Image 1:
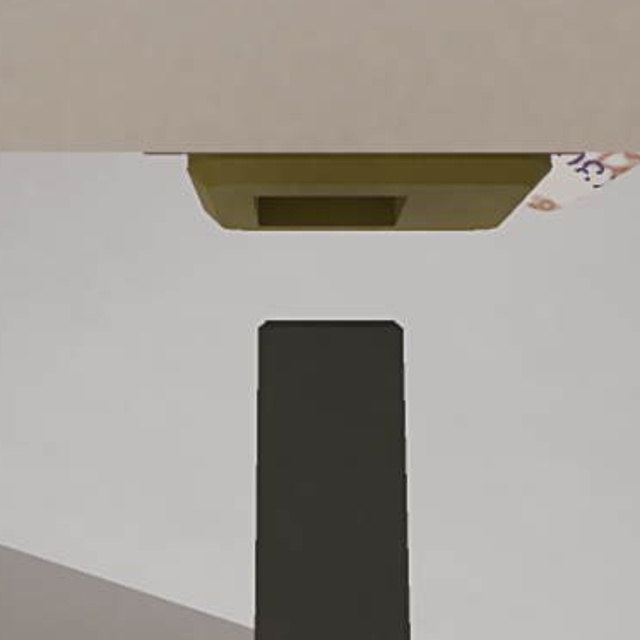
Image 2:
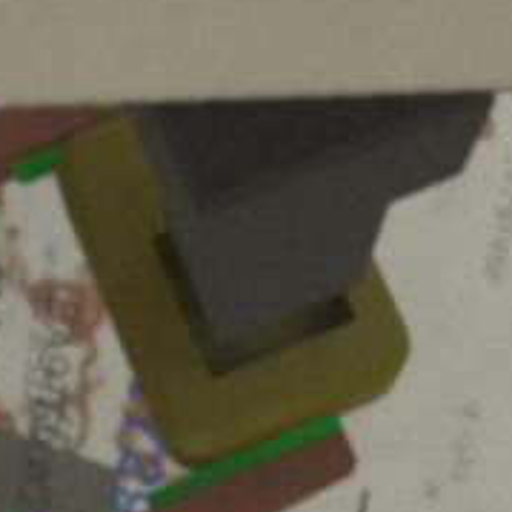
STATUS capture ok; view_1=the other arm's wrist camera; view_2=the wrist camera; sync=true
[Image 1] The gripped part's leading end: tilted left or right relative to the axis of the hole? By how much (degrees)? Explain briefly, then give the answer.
Leading end at (328, 326)
30 mm back along its center line: (330, 574)
If it were straight, that would be at (330, 574)
The difference has a component of 0.3 px left
At about 8.22 px/mm, that's 0.3 / 8.22 = 0.0 mm
Its back end leans asin(0.0 / 30) = 0° that way
=> 0°
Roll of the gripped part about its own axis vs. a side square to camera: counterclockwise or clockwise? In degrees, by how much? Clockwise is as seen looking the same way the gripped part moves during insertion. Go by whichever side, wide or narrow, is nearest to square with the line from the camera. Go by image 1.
1° clockwise
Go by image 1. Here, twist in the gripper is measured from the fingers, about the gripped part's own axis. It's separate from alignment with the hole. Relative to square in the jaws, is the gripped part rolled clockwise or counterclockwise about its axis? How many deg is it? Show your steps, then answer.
Across its leading end, its midline runs from (269, 326) to (388, 326)
Square in the fingers, that would run from (272, 323) to (382, 328)
So it's rolled about 21° counterclockwise
=> 21° counterclockwise
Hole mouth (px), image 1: (328, 211)
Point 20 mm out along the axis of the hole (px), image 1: (329, 365)
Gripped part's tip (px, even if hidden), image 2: (259, 245)
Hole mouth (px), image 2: (252, 278)
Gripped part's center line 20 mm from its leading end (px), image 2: (264, 195)
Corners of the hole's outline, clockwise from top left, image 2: (149, 237), (292, 178), (357, 319), (211, 381)
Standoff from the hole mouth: 15.0 mm
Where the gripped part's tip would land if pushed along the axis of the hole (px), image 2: (255, 277)
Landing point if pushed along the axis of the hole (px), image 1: (328, 212)
